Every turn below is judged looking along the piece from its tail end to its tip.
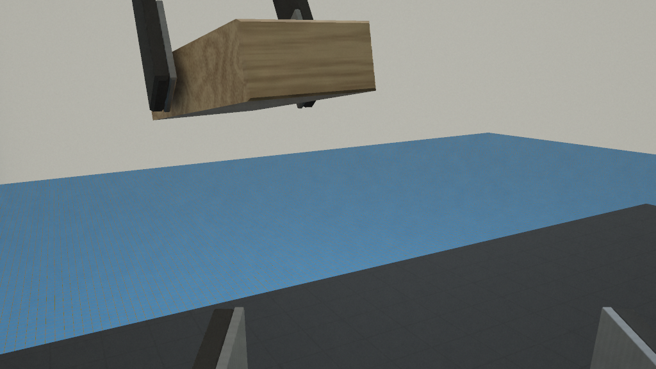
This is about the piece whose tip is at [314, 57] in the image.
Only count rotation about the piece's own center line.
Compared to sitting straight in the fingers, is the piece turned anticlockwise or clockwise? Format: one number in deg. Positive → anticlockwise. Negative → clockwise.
-4
